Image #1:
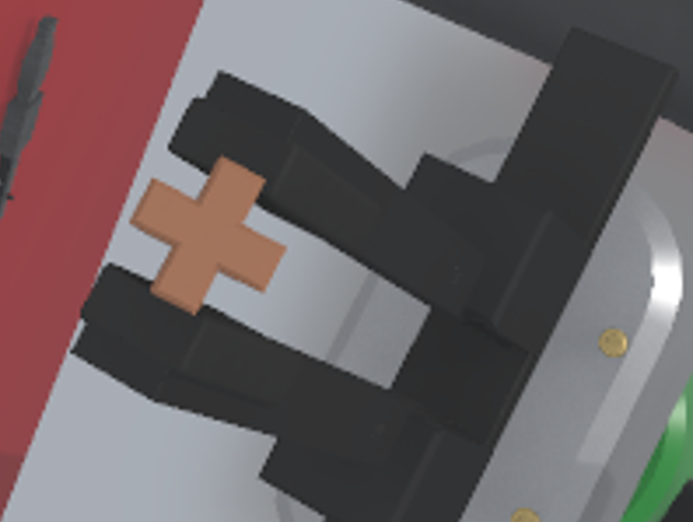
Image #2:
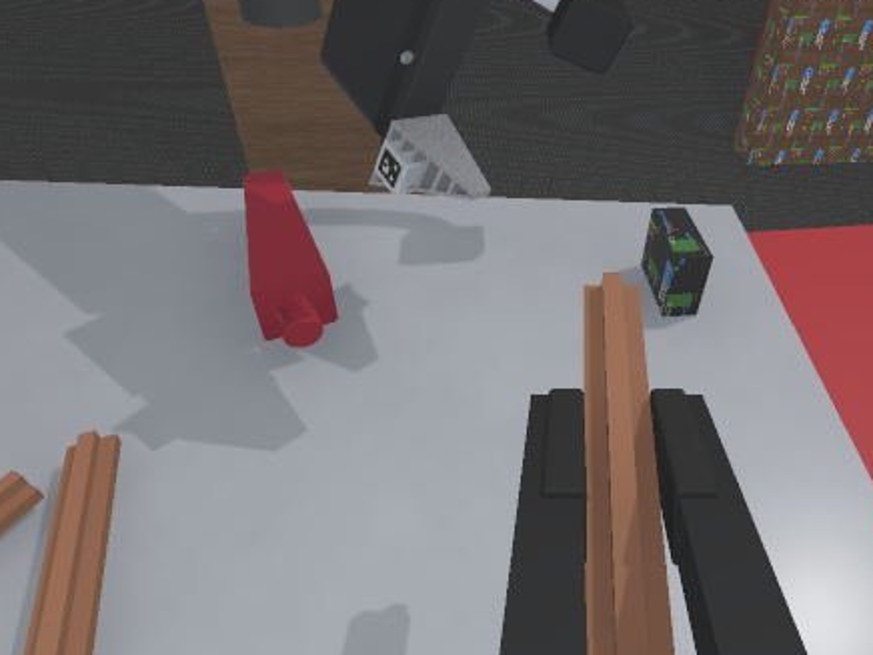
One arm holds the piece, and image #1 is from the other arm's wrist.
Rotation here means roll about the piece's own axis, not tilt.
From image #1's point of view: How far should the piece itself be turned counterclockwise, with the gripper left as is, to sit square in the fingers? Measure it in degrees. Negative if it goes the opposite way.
0.0
